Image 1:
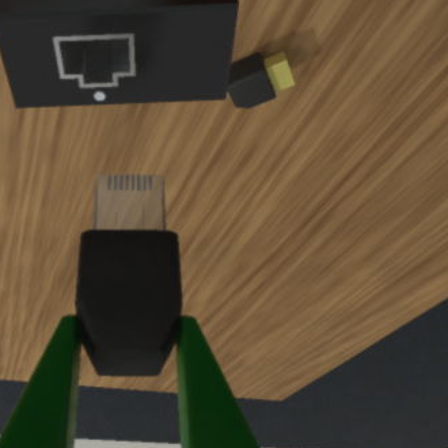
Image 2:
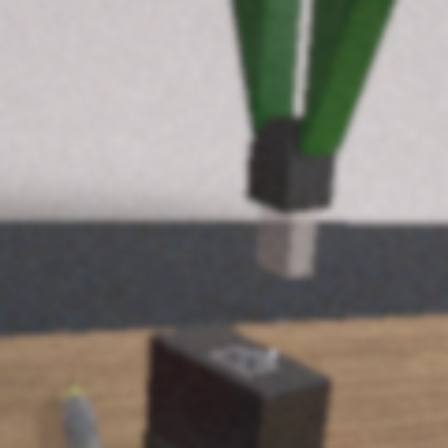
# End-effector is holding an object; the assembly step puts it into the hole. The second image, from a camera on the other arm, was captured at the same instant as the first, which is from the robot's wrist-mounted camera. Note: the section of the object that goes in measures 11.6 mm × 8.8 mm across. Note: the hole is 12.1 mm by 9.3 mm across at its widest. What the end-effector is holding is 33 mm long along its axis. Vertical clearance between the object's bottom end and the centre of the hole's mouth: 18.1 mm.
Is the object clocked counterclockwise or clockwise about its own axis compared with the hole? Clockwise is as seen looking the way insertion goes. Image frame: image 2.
clockwise
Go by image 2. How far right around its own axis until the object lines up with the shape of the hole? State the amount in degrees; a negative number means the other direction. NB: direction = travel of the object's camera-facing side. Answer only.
+3
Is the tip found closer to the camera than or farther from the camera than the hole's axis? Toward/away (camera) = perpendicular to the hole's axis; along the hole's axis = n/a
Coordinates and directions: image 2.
farther
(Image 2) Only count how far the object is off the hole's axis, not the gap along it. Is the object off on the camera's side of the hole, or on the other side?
the other side
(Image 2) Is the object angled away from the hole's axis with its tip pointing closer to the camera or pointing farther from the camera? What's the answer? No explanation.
farther
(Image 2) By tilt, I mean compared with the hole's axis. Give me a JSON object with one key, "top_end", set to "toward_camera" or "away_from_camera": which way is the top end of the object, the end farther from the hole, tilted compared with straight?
{"top_end": "toward_camera"}
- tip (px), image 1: (130, 186)
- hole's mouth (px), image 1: (95, 57)
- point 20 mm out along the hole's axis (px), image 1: (92, 136)
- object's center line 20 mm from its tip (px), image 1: (129, 282)
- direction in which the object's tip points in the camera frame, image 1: [0.00, -0.78, 0.63]
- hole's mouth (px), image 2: (243, 361)
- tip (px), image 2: (283, 269)
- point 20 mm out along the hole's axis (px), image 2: (250, 274)
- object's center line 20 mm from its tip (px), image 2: (290, 181)
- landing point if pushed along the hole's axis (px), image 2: (276, 342)
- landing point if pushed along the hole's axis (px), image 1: (128, 117)
